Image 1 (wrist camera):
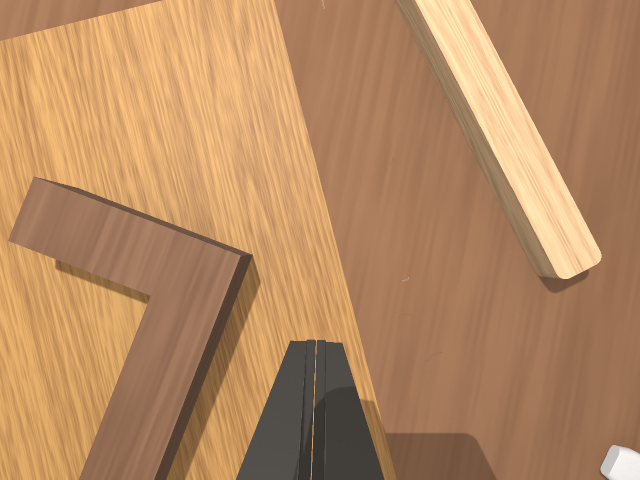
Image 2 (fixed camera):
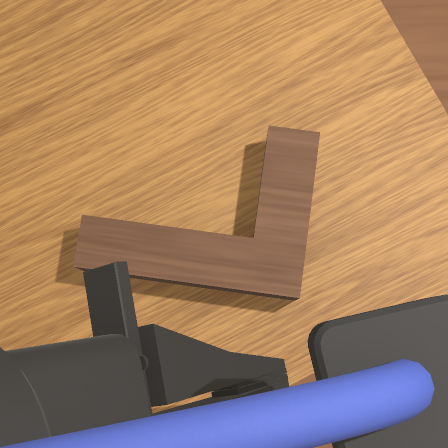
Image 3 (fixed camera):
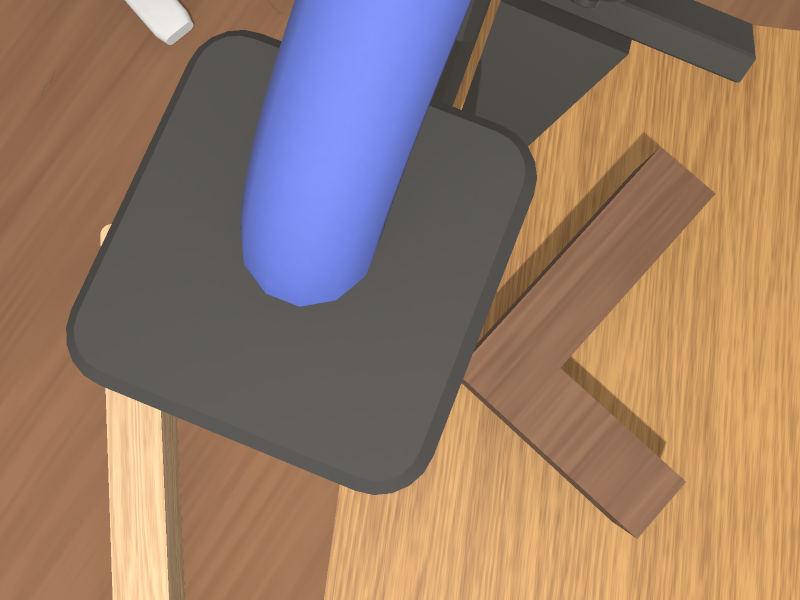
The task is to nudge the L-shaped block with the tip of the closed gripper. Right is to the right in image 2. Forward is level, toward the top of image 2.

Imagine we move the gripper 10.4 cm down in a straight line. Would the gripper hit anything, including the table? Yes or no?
Yes
